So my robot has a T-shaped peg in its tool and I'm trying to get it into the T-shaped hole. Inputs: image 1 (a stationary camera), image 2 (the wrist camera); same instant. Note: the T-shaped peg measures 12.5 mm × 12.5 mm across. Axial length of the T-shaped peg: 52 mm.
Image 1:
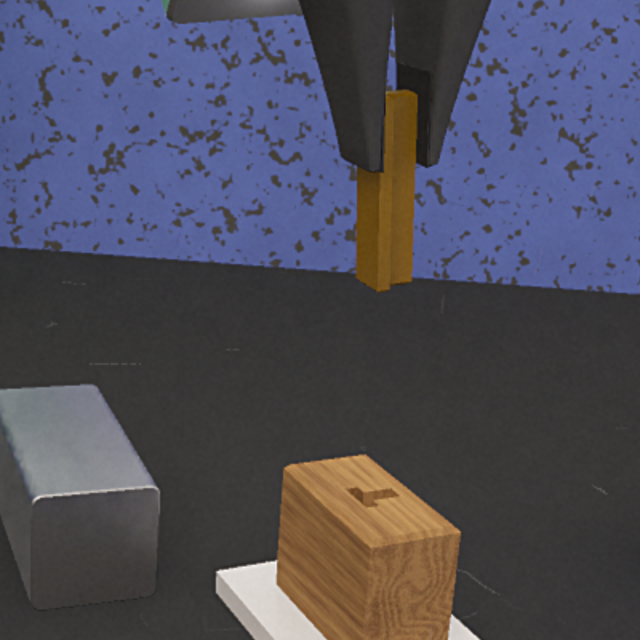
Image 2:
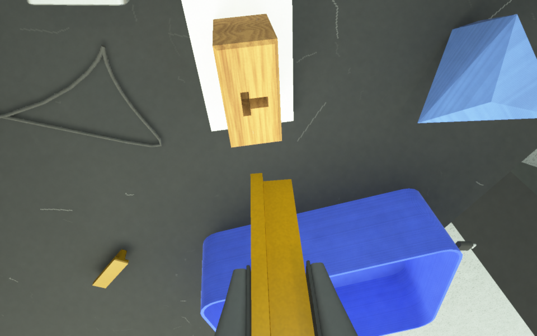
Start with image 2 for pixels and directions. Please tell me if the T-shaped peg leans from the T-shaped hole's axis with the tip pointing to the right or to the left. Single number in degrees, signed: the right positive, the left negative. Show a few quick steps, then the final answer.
Tip at [271, 184]
30 mm back along its center line: [278, 270]
If it were straight, that would be at [288, 268]
The difference has a component of 10.1 px to the left
At about 4.01 px/mm, that's 10.1 / 4.01 = 2.5 mm
Its rear end leans asin(2.5 / 30) = 5° that way, so its tip points to the right
Answer: 5
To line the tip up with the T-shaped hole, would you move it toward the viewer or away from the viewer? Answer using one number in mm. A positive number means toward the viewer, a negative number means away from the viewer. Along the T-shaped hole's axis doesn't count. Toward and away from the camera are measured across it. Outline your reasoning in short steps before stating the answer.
Image 2: tip at [271, 184], T-shaped hole at [255, 103]
Image 1: tip at [386, 284], T-shaped hole at [375, 495]
Let g be the gap along the axis, d the offset away from image 2's camera, and s the offset to the right in image 2
s ≈ 0.3 mm
In image 2 it looks 26.1 mm out along the axis: 0.5 g + 0.87 d = 26.1
In image 1 it looks 56.7 mm out along the axis: 0.91 g - 0.34 d + 0.24 s = 56.7
Solving: g = 60.5 mm, d = -4.7 mm
Answer: -4.7
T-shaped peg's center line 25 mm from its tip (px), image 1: [389, 193]
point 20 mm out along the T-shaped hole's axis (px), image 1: [382, 429]
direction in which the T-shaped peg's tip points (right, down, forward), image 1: [-0.03, 0.93, 0.37]
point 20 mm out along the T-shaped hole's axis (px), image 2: [259, 126]
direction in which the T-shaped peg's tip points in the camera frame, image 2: [-0.05, -0.67, 0.74]
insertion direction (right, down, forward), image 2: [-0.13, -0.66, 0.74]
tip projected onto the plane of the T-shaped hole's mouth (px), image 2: [254, 95]
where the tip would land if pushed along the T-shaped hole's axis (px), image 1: [368, 489]
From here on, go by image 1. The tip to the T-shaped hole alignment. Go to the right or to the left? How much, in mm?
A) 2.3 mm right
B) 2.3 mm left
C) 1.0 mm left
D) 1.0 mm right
A
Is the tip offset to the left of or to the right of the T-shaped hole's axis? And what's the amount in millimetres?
2.3 mm left
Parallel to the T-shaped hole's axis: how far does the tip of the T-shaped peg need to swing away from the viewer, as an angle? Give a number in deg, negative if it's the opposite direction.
-3
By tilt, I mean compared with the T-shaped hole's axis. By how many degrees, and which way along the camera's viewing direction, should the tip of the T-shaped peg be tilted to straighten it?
3° toward the camera
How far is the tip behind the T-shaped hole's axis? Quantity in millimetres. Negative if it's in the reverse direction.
3.8
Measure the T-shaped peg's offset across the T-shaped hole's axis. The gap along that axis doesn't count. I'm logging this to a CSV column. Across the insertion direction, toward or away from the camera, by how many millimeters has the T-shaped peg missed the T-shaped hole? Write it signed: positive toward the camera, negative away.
-3.8
